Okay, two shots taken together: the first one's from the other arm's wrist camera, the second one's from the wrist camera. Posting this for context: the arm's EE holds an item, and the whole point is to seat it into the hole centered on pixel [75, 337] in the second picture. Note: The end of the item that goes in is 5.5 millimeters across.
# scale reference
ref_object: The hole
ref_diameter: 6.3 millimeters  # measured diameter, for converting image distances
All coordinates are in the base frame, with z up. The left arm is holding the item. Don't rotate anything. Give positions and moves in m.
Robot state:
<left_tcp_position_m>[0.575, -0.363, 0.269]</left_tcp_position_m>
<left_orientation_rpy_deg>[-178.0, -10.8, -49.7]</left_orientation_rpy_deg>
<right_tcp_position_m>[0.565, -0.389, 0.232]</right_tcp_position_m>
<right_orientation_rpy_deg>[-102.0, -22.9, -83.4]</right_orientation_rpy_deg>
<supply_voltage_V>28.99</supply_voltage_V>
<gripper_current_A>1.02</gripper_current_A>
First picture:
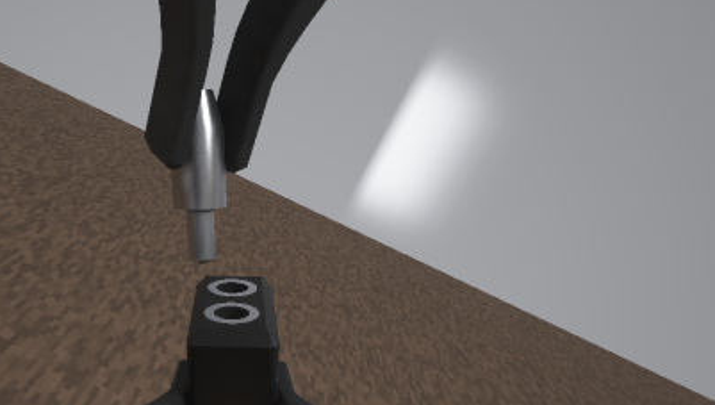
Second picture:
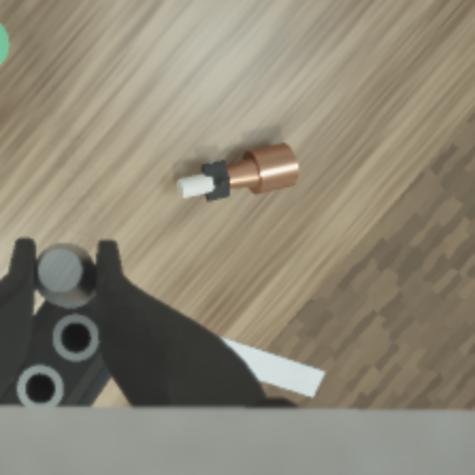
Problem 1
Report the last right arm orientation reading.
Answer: [-102.0, -22.9, -83.4]

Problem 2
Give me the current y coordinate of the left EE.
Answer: -0.363 m

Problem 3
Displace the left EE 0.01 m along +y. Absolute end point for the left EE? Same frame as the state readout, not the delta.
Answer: [0.575, -0.353, 0.269]
